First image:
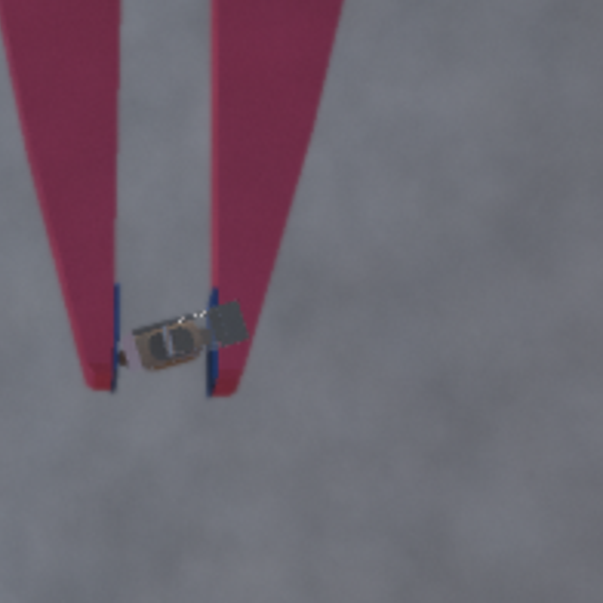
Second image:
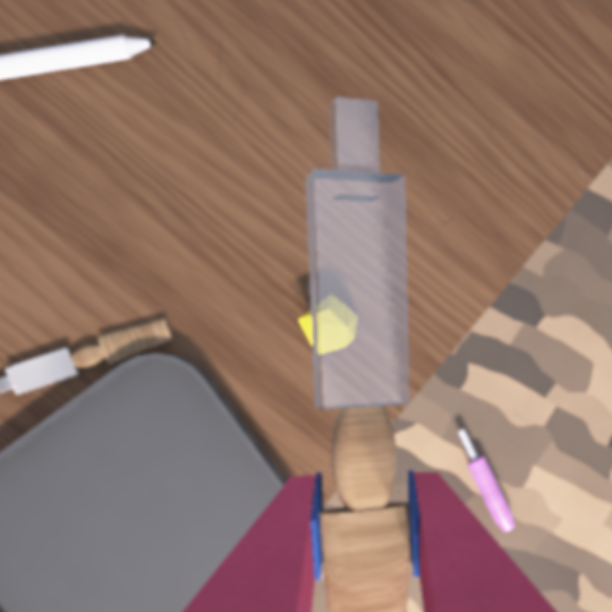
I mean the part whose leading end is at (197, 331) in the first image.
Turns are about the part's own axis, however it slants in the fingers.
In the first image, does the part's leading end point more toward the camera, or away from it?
toward
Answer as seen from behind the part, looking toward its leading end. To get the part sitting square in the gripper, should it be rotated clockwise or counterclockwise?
counterclockwise
